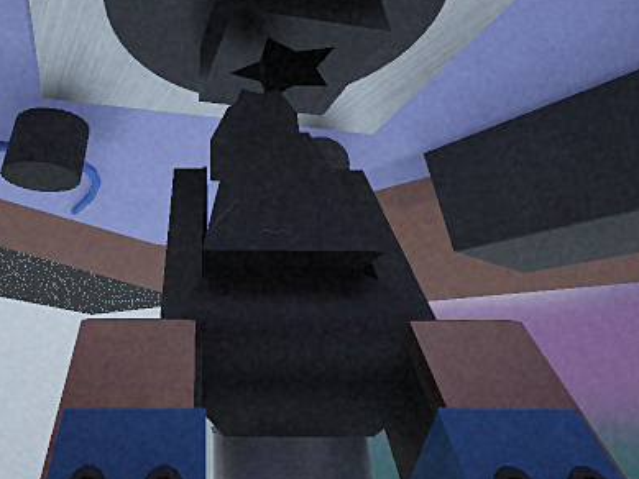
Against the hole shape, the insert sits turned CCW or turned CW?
CCW
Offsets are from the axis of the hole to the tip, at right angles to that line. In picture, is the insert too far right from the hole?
No
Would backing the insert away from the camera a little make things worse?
No
